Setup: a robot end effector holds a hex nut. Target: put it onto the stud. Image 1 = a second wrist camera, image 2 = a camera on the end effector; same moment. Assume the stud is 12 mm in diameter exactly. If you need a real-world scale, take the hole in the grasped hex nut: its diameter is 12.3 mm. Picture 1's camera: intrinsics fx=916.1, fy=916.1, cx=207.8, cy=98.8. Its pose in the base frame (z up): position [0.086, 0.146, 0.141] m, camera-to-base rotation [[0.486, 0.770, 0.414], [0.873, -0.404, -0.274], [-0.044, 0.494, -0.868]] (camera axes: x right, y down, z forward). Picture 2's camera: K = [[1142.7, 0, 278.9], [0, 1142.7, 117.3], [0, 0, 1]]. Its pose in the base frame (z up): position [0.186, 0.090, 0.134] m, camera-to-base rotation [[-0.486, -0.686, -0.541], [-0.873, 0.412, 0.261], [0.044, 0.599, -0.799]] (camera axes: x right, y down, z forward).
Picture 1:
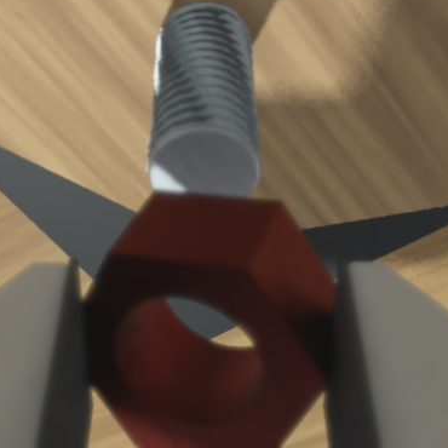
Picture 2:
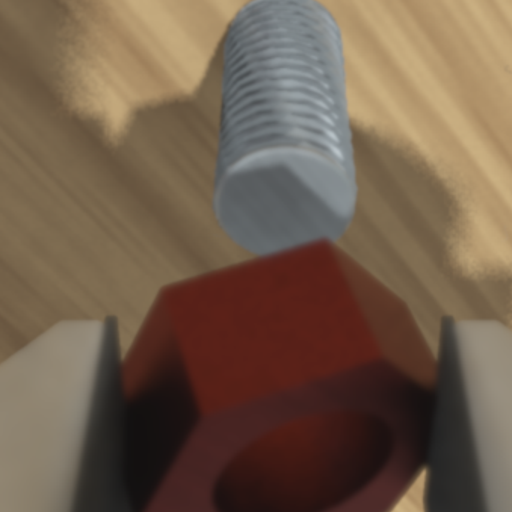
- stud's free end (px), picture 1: [203, 174]
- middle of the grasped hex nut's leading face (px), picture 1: [226, 289]
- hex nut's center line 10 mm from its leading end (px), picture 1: [188, 362]
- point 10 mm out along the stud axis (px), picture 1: [203, 240]
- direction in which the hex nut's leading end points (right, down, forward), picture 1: [0.31, -0.40, 0.86]
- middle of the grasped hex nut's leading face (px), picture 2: [257, 346]
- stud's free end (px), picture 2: [285, 207]
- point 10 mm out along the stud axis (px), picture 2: [285, 290]
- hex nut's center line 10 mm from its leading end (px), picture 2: [303, 468]
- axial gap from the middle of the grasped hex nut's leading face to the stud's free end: 0.0161 m
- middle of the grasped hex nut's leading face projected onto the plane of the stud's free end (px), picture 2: [260, 205]
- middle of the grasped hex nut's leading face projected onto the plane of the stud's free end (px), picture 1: [223, 175]
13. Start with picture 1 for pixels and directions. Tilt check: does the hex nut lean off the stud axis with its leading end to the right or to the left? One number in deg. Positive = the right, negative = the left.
18
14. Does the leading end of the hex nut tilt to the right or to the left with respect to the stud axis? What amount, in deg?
right, 18 degrees
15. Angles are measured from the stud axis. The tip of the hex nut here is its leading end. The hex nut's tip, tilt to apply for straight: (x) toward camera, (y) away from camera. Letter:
x
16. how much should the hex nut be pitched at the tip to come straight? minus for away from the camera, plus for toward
+9°
